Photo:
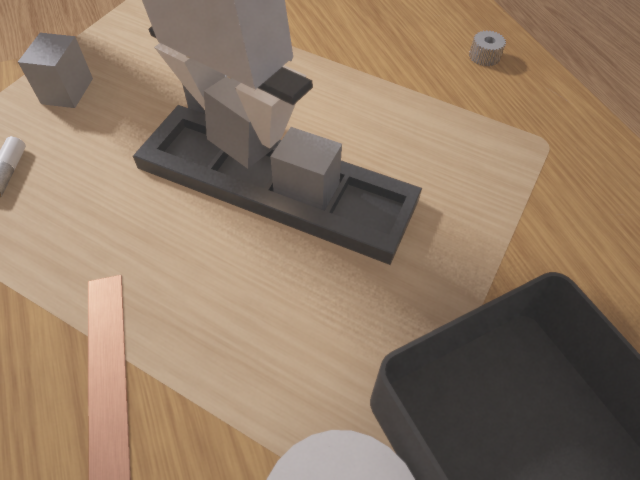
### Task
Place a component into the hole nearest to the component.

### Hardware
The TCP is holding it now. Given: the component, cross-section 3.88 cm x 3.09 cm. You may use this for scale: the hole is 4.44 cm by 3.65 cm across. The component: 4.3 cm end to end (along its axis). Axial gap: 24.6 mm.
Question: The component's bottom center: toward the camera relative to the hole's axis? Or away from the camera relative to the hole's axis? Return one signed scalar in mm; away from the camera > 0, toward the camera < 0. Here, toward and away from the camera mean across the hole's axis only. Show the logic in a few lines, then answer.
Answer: Bottom at (242, 142), hole at (249, 161)
Gap along the axis ≈ 24.6 mm
Pushed straight in, it lands at (246, 165)
Its miss has a component of 3.8 px toward the camera
Scale that way ≈ 1.0 px/mm
Offset = 3.8 / 1.0 = 3.8 mm
Answer: -3.8
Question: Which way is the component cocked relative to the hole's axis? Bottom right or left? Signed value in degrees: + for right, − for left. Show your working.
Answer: Bottom at (242, 142)
30 mm back along its center line: (243, 110)
If it were straight, that would be at (237, 109)
The difference has a component of 5.1 px right
At about 1.53 px/mm, that's 5.1 / 1.53 = 3.3 mm
Its upper end leans asin(3.3 / 30) = 6° that way, so its bottom points left
Answer: -6
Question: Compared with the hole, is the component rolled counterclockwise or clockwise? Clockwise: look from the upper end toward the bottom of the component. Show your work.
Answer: Across its bottom, its midline runs from (222, 128) to (263, 156)
Matched to the hole, that would run from (218, 131) to (267, 152)
So it's rolled about 14° clockwise
Answer: Clockwise
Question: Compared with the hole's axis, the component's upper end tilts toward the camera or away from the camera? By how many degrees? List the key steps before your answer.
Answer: Bottom at (242, 142)
30 mm back along its center line: (243, 110)
If it were straight, that would be at (237, 109)
The difference has a component of 0.7 px toward the camera
At about 1.05 px/mm, that's 0.7 / 1.05 = 0.7 mm
Its upper end leans asin(0.7 / 30) = 1° that way, so its bottom points away from the camera
Answer: 1° toward
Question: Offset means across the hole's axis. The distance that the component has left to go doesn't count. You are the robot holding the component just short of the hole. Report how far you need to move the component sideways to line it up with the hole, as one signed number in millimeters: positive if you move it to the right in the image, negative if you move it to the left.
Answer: +2.5 mm
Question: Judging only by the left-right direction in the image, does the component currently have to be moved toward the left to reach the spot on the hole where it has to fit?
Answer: No
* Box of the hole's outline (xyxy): [210, 136, 286, 188]
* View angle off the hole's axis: 43°
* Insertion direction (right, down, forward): [0.00, 0.56, 0.83]
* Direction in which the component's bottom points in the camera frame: [-0.12, 0.56, 0.82]
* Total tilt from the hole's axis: 7°
